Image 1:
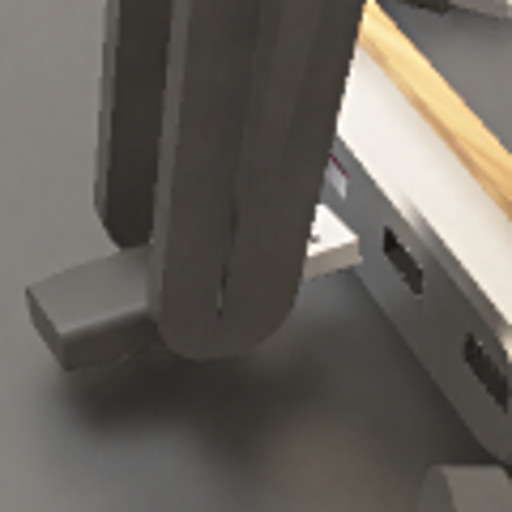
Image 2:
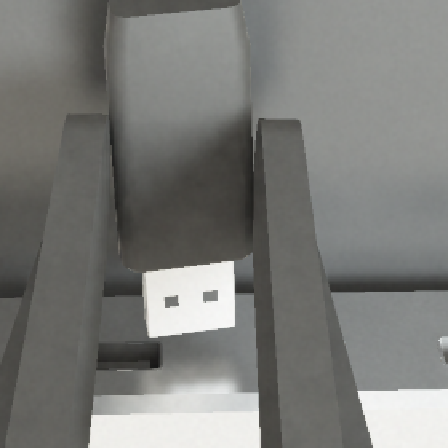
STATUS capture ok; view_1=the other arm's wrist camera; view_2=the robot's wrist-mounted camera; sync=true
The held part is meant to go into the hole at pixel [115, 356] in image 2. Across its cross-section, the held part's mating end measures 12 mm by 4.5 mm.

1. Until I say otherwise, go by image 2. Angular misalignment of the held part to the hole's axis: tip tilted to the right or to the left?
right

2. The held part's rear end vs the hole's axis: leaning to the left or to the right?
left

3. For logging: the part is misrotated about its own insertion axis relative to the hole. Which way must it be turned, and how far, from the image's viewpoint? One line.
clockwise 8 degrees
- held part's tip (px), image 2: (190, 323)
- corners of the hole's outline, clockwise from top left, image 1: (386, 224), (424, 273), (420, 299), (382, 250)

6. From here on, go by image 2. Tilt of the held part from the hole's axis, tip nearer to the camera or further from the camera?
nearer
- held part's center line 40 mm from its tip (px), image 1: (98, 311)
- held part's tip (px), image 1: (341, 232)
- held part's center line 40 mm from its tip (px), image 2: (177, 62)
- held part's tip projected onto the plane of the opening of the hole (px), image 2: (190, 350)
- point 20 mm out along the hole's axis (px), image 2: (111, 244)

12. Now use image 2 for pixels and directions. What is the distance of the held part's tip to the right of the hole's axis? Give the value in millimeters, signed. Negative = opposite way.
10.3

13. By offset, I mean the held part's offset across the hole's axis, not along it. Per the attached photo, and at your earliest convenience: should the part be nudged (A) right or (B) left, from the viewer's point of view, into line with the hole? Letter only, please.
B

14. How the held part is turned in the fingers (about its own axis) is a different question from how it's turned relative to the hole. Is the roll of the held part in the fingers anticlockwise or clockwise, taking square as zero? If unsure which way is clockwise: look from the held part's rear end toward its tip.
anticlockwise
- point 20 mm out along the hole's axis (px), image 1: (280, 287)
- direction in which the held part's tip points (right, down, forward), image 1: [0.92, -0.30, 0.24]

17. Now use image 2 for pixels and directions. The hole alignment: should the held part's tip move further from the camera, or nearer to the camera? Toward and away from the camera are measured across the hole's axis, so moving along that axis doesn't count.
nearer

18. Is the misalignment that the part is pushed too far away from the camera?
Yes
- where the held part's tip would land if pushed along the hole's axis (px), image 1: (372, 226)
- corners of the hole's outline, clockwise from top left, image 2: (71, 344), (160, 342), (160, 368), (69, 370)

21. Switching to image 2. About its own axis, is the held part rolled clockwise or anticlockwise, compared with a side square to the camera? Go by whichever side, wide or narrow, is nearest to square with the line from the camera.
anticlockwise
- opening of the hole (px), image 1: (403, 261)

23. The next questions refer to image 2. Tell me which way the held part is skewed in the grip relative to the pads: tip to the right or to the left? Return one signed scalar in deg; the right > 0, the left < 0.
4

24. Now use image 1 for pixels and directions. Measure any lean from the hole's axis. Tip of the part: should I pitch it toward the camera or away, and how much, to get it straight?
Away, 2°

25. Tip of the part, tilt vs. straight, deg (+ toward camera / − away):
2°
